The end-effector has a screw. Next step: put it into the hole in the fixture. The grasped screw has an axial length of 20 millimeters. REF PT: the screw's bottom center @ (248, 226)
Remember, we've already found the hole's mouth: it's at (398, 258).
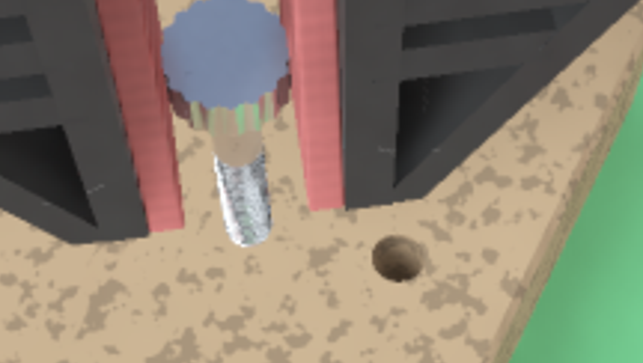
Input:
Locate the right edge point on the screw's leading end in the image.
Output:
(272, 227)

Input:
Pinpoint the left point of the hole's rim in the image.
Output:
(371, 256)

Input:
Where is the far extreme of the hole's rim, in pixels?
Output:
(399, 234)

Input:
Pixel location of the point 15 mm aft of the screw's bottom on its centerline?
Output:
(231, 101)

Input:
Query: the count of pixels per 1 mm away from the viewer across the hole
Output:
13.4

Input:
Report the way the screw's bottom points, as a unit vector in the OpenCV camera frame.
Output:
[0.02, 0.37, 0.93]

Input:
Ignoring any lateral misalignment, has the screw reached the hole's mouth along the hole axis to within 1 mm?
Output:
no

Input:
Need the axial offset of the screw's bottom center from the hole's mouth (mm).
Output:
7.1

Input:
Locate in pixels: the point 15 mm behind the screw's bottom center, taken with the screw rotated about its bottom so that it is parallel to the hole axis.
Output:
(245, 99)

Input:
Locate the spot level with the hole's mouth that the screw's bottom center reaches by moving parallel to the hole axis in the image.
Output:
(250, 277)

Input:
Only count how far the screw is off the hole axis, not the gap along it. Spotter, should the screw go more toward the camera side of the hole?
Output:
No

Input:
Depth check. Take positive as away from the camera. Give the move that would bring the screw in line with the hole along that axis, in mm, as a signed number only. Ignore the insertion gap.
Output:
+2.0

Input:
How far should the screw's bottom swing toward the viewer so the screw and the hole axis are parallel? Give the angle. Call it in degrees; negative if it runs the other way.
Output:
+0.7

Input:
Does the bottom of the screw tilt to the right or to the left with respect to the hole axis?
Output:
right

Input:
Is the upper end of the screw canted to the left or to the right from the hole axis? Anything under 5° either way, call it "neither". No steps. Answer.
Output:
neither

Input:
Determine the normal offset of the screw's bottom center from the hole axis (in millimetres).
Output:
10.0

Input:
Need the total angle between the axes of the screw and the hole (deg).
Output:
3.0
